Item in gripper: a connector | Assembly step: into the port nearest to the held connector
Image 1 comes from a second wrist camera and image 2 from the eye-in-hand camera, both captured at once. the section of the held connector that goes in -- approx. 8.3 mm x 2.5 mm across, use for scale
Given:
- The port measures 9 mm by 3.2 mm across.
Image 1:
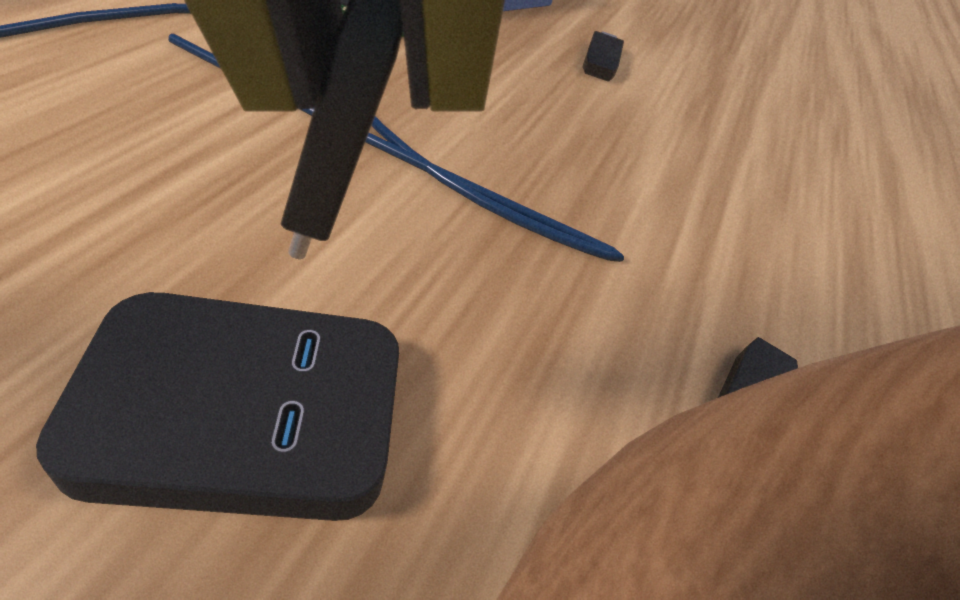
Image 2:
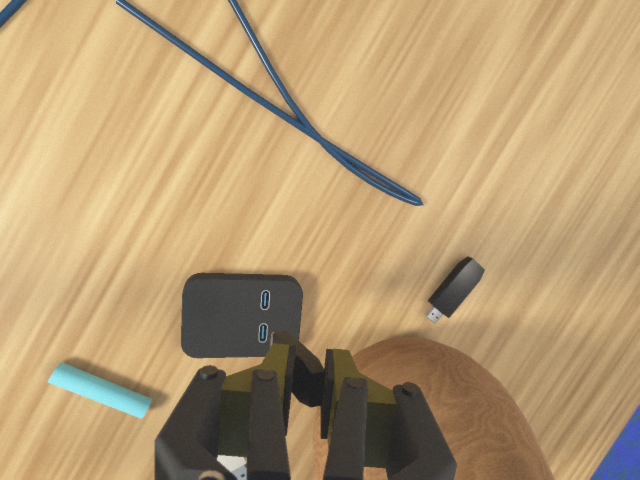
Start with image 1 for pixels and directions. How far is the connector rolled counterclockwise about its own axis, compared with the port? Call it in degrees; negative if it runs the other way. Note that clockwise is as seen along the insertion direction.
0.0
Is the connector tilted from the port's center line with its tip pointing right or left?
left
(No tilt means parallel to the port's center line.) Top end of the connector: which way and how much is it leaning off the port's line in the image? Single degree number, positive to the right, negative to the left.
13.7°
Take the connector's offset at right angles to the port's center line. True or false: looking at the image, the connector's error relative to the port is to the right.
False
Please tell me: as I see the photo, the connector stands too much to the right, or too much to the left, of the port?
Too much to the left
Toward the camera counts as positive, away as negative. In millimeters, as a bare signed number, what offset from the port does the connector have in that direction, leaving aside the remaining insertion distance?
5.0
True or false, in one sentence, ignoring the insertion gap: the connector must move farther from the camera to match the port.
True, it must move farther from the camera.
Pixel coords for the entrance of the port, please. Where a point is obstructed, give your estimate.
(306, 350)
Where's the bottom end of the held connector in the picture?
(300, 241)
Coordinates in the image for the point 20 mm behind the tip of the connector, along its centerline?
(338, 127)
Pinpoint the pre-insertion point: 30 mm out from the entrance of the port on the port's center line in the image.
(305, 238)
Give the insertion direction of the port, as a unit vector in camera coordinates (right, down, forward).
[-0.21, 0.65, 0.73]
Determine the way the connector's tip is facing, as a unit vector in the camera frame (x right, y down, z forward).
[-0.43, 0.65, 0.63]
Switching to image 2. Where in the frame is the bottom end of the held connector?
(273, 341)
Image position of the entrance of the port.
(265, 300)
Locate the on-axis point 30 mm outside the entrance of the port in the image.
(272, 325)
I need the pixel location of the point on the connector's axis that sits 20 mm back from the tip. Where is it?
(292, 362)
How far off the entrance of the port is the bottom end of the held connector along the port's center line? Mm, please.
34.2 mm
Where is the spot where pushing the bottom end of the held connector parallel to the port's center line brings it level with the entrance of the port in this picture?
(265, 310)
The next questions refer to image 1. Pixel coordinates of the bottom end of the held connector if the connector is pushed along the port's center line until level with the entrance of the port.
(302, 371)
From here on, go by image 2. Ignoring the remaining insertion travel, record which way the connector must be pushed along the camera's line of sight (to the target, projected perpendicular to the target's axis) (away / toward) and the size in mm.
Toward, 4.9 mm
